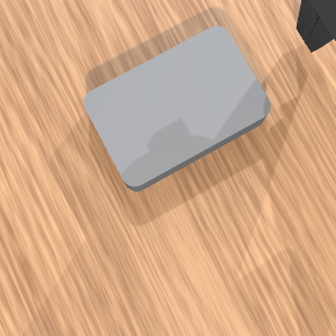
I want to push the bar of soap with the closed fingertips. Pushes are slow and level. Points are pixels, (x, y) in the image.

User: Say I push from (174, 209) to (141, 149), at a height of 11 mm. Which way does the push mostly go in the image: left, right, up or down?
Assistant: up

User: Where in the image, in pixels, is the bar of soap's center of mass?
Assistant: (176, 109)

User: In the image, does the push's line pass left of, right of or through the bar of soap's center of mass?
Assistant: Left of it

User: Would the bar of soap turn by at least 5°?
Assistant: Yes
